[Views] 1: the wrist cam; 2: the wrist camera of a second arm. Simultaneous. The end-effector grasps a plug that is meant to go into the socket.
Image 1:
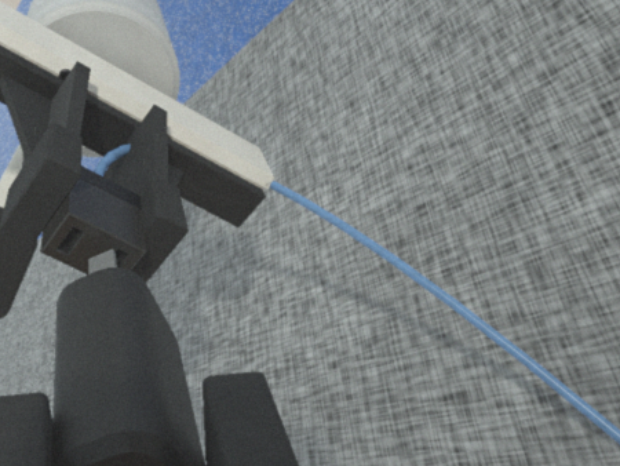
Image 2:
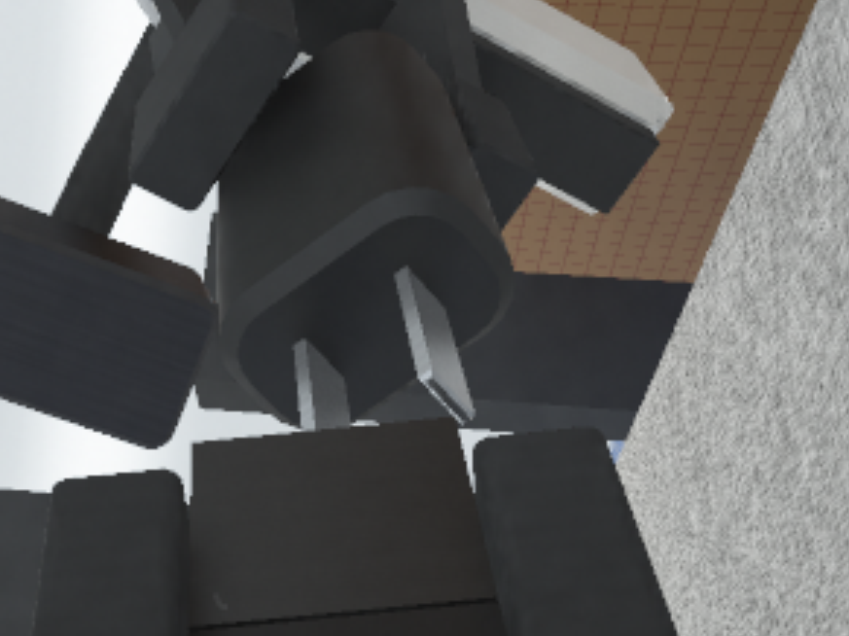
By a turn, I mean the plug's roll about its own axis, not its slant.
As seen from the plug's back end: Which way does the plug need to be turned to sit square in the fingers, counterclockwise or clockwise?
Clockwise
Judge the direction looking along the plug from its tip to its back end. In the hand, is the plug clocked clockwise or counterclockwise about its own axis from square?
Clockwise
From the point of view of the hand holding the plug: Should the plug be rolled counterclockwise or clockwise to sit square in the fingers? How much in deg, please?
Clockwise, 20°
